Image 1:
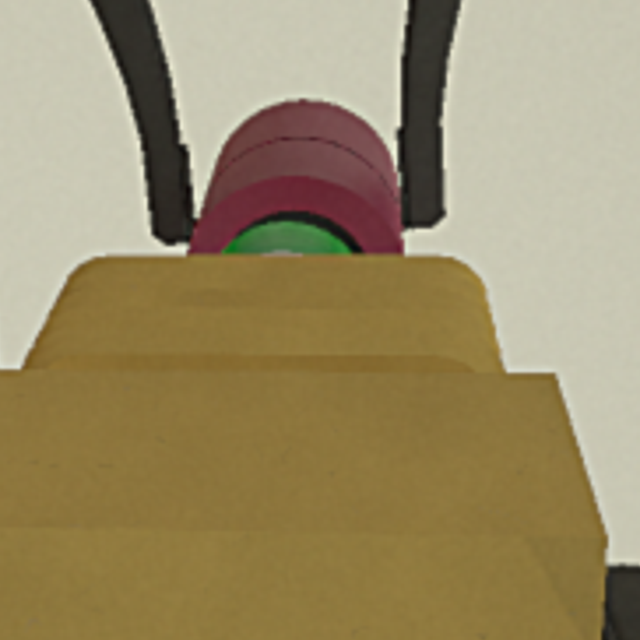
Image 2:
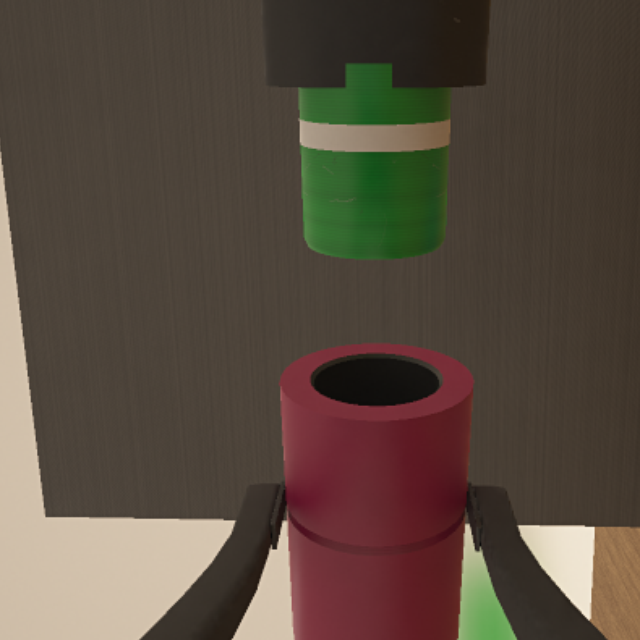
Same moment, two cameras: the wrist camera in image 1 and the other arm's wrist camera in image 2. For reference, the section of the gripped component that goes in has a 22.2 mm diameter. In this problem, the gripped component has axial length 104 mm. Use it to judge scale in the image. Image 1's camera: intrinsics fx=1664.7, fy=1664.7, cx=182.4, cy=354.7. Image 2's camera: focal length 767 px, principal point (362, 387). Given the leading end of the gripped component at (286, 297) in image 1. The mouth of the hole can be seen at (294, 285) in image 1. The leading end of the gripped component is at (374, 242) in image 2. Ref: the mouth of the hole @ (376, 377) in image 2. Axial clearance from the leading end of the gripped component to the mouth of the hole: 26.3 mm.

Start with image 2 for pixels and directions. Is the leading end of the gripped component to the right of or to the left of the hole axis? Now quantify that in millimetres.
0 mm
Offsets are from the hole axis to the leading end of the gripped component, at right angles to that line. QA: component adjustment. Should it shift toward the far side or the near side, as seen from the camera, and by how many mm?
Far side, 7 mm
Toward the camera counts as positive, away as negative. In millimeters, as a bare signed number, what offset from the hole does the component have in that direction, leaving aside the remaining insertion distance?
7
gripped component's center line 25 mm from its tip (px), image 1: (279, 360)
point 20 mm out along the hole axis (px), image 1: (289, 328)
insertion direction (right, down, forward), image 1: [0.10, -0.35, 0.93]
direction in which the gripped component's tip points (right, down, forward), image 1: [0.10, -0.35, 0.93]
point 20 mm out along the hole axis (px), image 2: (376, 269)
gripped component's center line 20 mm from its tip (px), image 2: (374, 108)
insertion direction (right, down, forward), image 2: [0.00, 0.91, 0.41]
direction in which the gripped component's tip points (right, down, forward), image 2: [0.00, 0.91, 0.41]
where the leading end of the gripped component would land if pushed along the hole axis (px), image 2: (374, 393)
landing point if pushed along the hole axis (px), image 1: (293, 243)
